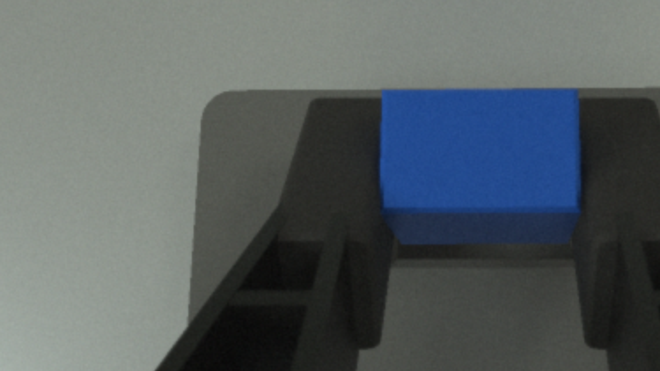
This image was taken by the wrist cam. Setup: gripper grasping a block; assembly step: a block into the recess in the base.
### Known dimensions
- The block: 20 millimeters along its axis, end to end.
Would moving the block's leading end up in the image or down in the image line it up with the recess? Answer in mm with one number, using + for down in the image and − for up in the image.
-2
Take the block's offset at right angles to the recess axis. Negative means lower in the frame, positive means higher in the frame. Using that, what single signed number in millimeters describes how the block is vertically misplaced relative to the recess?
-2 mm
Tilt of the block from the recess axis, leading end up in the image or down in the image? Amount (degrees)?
0°
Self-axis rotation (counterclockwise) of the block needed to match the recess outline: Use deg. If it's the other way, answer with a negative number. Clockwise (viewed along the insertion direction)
0
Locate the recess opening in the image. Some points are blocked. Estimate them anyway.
(486, 195)
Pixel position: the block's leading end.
(484, 192)
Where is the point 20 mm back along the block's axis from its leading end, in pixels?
(479, 149)
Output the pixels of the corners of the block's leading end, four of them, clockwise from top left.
(408, 146), (561, 145), (563, 240), (406, 240)
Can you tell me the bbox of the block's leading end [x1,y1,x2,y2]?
[406, 145, 563, 240]
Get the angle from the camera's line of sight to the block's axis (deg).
12°
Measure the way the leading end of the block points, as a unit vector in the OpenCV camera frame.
[0.02, 0.21, 0.98]
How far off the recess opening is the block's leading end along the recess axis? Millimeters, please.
Can't tell exactly when looking along the axis: roughly 3 to 16 mm. A side view would settle it.
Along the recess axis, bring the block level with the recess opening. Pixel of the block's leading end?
(486, 211)
